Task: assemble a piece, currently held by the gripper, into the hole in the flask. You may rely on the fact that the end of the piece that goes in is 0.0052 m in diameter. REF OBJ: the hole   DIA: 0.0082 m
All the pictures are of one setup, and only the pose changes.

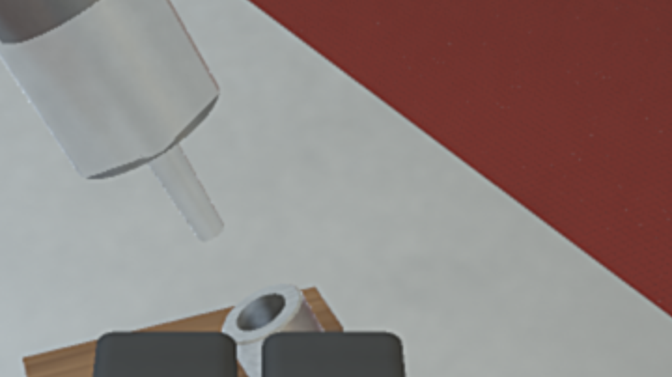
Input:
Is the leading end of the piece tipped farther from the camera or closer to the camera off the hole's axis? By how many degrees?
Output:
0°
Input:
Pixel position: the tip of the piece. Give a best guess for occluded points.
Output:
(211, 232)
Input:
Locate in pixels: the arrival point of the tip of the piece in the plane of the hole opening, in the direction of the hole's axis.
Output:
(260, 312)

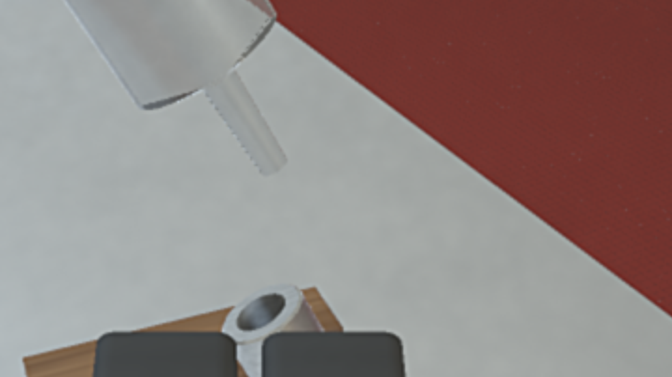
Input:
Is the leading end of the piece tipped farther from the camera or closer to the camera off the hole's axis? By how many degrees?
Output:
closer, 4°
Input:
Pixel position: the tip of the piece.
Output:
(274, 167)
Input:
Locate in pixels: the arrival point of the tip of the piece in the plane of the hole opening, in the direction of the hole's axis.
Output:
(330, 267)

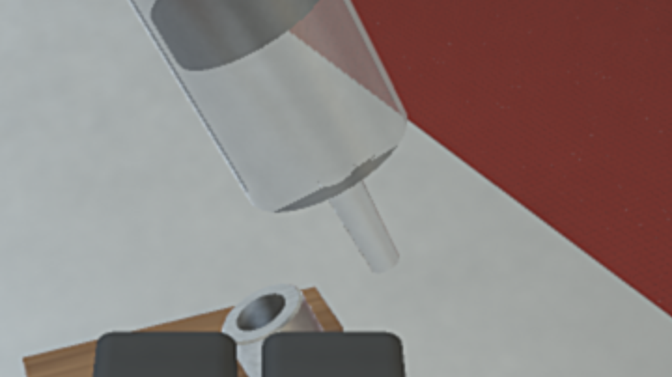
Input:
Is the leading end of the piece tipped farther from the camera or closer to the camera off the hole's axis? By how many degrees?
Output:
farther, 1°
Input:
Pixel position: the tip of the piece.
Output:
(385, 262)
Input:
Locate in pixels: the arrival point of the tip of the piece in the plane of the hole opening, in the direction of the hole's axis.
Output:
(404, 299)
